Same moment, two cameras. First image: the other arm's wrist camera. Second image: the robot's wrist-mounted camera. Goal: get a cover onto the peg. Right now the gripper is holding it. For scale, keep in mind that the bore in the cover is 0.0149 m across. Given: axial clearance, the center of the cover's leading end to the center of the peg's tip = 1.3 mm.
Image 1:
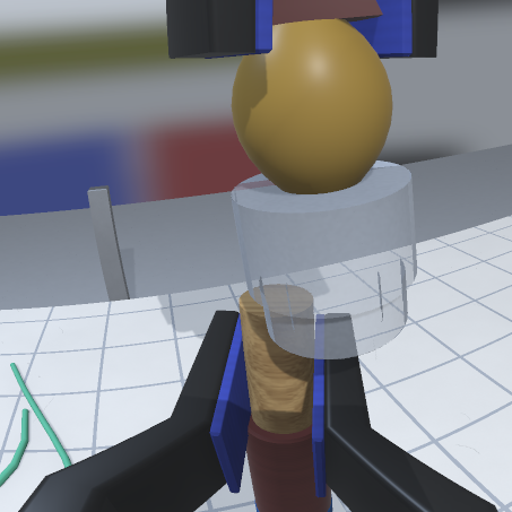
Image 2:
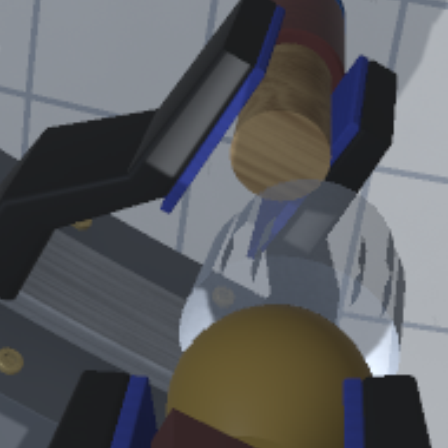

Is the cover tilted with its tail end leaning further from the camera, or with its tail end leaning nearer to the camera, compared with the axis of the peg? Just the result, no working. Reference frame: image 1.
Nearer
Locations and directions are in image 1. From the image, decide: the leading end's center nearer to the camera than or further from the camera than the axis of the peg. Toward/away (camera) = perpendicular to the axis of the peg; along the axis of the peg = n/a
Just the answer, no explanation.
Nearer
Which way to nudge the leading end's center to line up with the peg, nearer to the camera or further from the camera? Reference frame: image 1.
Further
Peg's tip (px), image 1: (276, 299)
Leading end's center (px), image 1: (337, 318)
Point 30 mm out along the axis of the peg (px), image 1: (268, 139)
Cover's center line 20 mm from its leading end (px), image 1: (323, 205)
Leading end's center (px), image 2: (313, 250)
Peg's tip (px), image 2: (280, 156)
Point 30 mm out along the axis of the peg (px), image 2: (265, 273)
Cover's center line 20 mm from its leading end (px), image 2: (292, 331)
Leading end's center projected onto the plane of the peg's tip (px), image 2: (313, 245)
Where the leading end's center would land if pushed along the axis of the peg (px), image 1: (337, 325)
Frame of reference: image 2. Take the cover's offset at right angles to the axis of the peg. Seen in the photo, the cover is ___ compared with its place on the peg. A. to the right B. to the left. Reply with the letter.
A
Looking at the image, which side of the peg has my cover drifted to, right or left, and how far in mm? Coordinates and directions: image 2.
Right, 5.6 mm
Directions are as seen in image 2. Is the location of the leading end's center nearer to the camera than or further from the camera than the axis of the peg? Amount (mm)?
13.6 mm further
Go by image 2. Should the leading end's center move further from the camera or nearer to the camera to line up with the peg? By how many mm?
13.6 mm nearer
